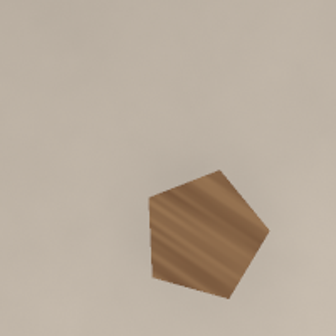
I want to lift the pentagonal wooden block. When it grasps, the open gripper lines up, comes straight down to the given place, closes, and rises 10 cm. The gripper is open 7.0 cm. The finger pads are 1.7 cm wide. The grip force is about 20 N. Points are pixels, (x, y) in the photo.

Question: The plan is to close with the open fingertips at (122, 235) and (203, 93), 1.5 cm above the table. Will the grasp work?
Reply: No
